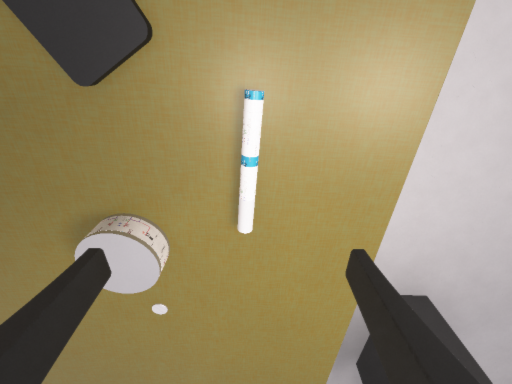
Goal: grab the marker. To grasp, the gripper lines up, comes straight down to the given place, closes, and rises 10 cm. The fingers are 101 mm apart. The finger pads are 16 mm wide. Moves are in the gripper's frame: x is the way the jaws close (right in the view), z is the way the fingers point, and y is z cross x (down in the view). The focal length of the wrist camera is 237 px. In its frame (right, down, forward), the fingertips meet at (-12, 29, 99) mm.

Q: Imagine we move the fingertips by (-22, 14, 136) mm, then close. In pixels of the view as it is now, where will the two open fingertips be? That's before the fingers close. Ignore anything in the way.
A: (166, 167) and (272, 168)

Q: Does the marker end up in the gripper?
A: Yes
